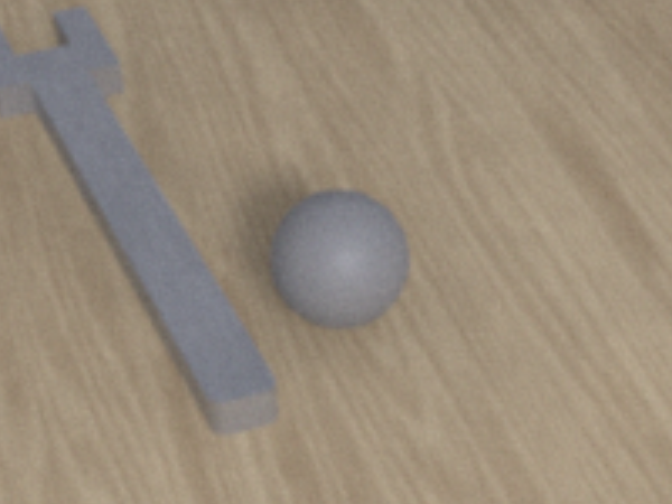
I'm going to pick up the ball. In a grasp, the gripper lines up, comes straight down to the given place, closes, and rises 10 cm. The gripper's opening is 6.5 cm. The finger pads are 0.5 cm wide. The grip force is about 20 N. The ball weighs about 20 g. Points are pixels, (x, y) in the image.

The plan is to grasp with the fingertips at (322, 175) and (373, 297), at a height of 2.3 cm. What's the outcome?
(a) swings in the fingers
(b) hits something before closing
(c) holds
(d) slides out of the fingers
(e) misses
c
